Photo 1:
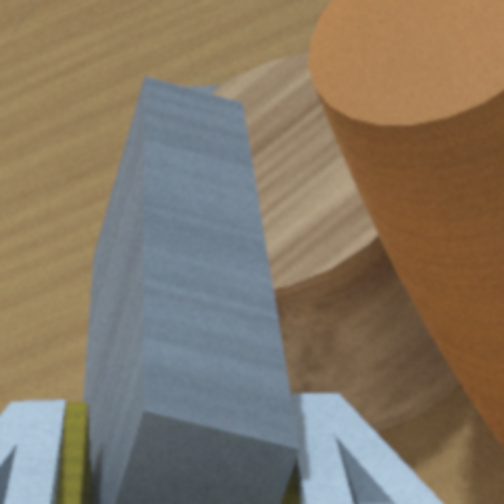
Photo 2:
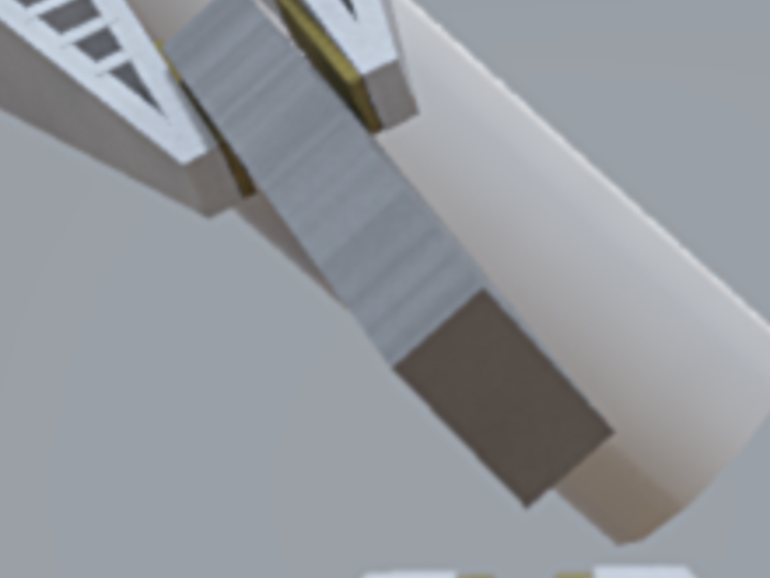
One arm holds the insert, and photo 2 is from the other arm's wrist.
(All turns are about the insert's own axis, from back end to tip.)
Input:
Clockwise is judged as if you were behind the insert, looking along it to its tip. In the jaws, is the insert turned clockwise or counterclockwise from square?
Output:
Clockwise
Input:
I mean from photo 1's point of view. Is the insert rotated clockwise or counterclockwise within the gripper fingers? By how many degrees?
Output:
Clockwise, 17 degrees
